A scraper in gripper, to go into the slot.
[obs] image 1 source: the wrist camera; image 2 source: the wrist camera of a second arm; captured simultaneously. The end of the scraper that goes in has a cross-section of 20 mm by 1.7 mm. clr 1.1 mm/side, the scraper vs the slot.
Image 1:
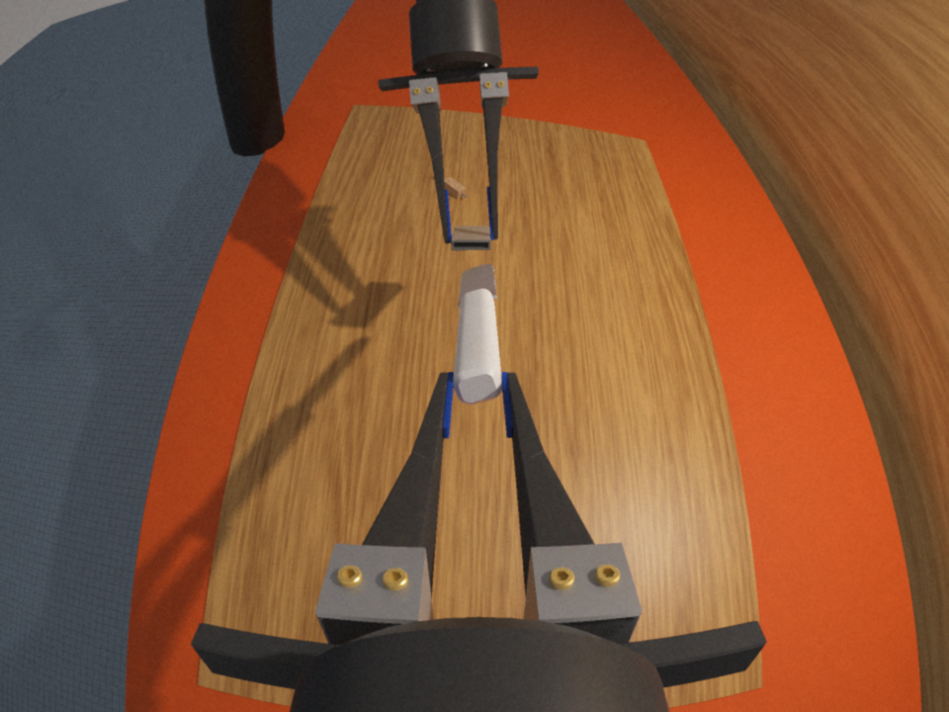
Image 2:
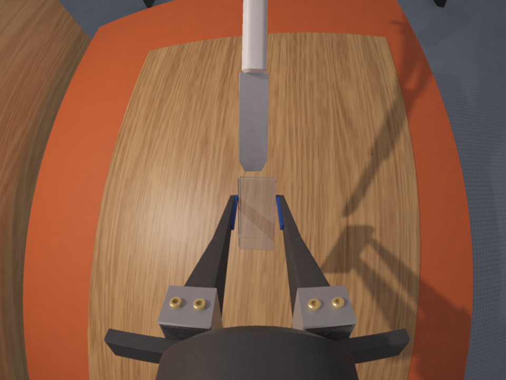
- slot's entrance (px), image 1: x=470, y=245
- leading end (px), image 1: x=477, y=267
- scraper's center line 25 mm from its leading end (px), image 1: x=477, y=277
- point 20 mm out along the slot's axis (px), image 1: x=470, y=252
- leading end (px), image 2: x=253, y=171
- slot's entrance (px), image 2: x=257, y=177
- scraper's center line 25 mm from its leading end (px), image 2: x=253, y=135
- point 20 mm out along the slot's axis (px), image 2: x=257, y=146
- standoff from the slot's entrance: 1.0 mm
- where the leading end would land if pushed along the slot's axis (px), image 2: x=253, y=172
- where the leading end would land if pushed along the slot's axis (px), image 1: x=477, y=266
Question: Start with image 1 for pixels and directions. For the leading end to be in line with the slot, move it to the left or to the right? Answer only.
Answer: left
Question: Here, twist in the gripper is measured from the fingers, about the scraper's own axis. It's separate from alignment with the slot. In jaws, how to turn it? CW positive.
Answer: +16.8°
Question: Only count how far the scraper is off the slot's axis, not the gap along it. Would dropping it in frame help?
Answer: No
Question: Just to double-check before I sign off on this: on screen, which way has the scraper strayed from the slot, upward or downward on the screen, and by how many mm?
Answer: Downward, 13.9 mm
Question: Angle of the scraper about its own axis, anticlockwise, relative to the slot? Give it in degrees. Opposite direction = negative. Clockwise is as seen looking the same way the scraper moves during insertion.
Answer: 16.8
